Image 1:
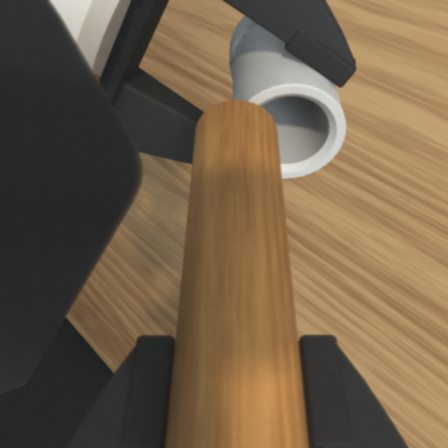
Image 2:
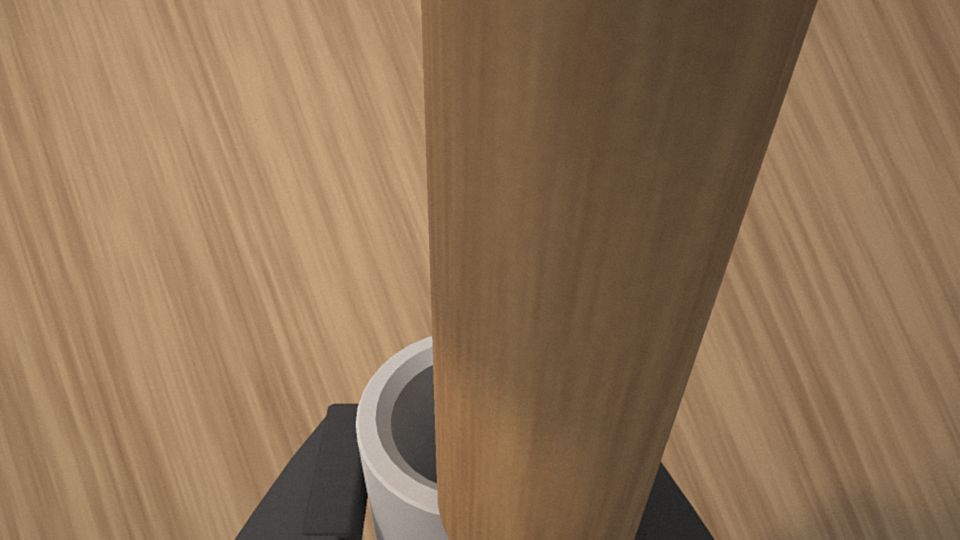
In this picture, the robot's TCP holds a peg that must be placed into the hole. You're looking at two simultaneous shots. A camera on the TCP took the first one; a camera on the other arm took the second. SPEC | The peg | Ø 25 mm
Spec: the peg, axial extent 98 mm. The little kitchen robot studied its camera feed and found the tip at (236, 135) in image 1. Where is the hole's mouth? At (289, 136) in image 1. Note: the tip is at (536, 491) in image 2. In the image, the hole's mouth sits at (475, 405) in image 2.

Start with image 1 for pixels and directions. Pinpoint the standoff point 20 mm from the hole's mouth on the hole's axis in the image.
(294, 179)
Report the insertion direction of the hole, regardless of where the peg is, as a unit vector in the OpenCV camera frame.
[-0.01, -0.73, 0.68]
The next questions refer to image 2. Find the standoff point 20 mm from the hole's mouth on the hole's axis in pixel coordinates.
(475, 299)
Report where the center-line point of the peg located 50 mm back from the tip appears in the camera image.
(593, 89)
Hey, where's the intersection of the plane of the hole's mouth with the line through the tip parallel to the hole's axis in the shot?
(536, 493)
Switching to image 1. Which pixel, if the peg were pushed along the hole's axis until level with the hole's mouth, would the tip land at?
(236, 134)
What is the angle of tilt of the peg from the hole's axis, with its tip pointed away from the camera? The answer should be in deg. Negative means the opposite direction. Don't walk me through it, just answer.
-1
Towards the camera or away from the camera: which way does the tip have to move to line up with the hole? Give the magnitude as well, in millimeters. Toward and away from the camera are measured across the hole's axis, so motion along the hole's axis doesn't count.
Away, 2.0 mm
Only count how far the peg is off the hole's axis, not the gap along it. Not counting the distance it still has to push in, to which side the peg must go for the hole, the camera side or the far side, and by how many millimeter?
To the far side, 2.0 mm.
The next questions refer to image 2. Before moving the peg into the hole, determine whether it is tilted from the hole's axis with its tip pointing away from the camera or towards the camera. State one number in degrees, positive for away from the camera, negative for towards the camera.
-1
